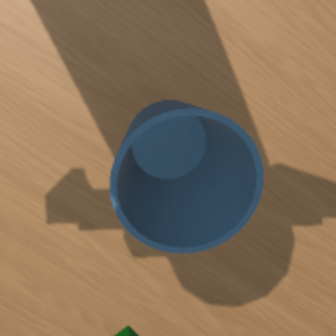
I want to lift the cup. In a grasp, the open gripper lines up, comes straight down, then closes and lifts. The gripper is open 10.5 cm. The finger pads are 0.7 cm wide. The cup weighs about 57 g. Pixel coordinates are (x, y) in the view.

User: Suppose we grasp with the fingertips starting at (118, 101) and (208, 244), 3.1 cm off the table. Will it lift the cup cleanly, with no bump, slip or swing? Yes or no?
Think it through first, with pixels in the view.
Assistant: Way in: clear.
The fingers overlap it by 4.7 cm from their tips.
Width at the pads: 7.0 cm
Once gripped, the pads press on it about 10° from head-on.
Weight: about 57 g
Center of mass: (175, 159), 1.1 cm horizontally from the middle of where it's gripped
The pads can hold that.
Answer: Yes
